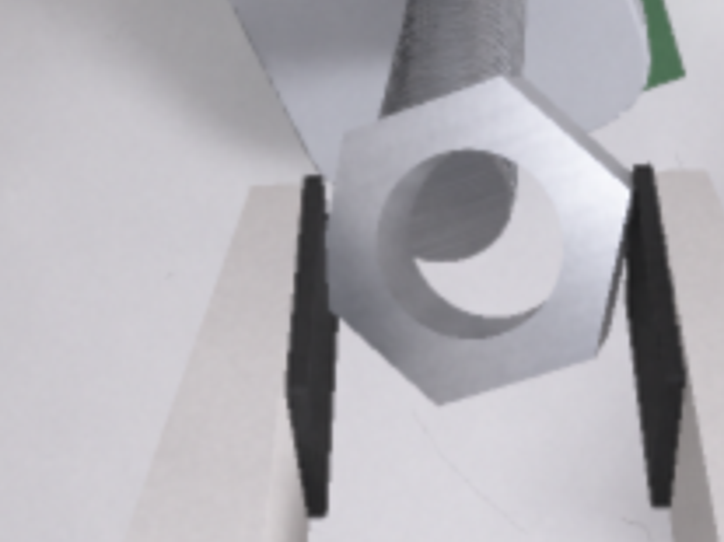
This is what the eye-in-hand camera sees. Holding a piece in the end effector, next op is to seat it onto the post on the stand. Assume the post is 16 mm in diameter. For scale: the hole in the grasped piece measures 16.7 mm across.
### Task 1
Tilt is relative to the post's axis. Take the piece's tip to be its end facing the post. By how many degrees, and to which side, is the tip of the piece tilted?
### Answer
10° to the right

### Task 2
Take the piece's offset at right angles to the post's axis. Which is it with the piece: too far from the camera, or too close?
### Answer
Too close to the camera, 3 mm.

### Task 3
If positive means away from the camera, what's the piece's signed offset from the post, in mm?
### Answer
-3 mm

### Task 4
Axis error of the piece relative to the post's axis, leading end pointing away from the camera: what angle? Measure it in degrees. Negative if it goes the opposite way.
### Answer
+23

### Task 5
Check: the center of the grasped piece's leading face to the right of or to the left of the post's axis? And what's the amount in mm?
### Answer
Right, 6 mm
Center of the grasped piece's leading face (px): [494, 230]
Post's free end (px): [438, 200]
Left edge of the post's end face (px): [368, 192]
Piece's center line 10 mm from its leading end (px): [475, 241]
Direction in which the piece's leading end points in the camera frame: [0.20, -0.18, 0.96]
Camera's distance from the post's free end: 15.6 cm
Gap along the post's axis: 10 mm
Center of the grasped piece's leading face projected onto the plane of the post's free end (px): [498, 182]
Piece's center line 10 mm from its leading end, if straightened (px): [489, 285]
